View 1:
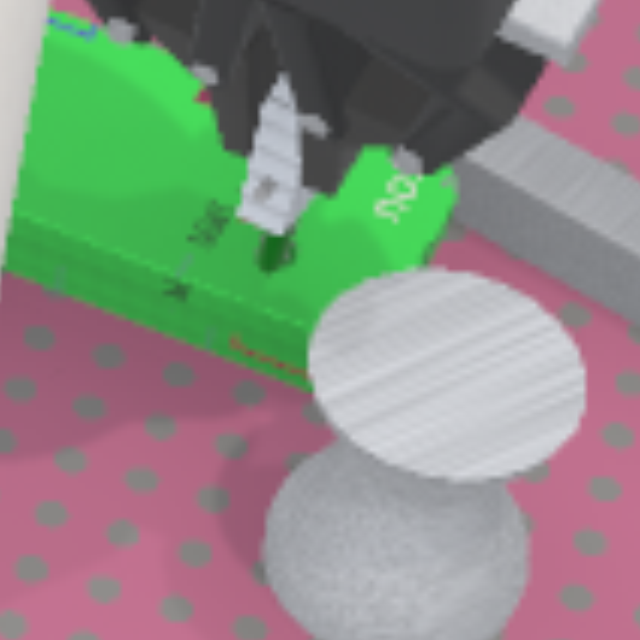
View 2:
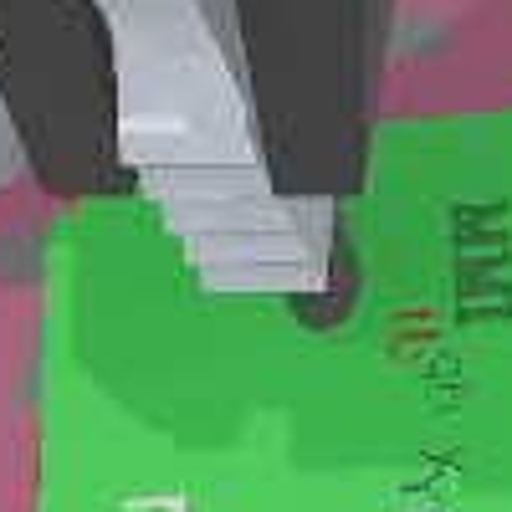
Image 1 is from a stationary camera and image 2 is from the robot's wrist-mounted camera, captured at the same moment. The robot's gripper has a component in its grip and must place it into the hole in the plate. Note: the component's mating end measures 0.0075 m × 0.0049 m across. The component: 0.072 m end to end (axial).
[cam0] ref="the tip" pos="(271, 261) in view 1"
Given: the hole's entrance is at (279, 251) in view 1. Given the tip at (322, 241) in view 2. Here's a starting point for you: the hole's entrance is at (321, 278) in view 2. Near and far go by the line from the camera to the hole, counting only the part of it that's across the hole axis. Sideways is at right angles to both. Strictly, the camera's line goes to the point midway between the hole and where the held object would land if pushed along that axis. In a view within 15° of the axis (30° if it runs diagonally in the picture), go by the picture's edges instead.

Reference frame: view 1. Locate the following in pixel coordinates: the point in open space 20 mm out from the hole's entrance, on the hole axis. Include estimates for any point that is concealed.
(298, 163)

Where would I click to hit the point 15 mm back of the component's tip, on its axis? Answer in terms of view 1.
(288, 193)

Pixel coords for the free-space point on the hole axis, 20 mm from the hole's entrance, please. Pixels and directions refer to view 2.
(268, 159)

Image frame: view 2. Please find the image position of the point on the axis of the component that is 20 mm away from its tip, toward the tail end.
(266, 129)

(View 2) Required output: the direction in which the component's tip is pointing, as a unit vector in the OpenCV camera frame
[0.03, 0.41, 0.91]

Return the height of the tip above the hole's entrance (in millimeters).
0.3

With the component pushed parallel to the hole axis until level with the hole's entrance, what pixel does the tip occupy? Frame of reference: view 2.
(322, 243)

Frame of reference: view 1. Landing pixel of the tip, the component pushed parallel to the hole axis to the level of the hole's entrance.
(271, 262)

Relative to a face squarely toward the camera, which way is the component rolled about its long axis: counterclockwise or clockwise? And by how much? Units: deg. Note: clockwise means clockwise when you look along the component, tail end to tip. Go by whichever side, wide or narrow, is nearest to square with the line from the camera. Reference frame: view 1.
Unclear from this view: somewhere between 54.0 deg clockwise and 12.0 deg clockwise. I'd look again from closer, or from another side.

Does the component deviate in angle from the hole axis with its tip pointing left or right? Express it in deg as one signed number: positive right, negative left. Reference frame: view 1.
-1.1

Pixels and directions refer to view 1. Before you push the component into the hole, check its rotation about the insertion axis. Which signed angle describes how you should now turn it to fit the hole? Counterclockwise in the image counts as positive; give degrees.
+5.8°

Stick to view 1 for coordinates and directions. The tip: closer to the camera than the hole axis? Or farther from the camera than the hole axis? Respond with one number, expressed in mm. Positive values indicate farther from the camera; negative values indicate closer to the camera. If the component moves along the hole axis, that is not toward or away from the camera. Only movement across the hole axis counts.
-2.8

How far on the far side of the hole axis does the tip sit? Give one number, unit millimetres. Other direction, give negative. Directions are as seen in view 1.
-2.8

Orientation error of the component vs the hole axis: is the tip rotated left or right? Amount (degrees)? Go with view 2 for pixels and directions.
1.3 deg right

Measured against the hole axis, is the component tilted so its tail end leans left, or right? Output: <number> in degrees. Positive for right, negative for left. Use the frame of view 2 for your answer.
-1.3

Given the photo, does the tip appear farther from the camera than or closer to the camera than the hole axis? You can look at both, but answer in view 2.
Farther

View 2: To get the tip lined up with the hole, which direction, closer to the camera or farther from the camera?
Closer
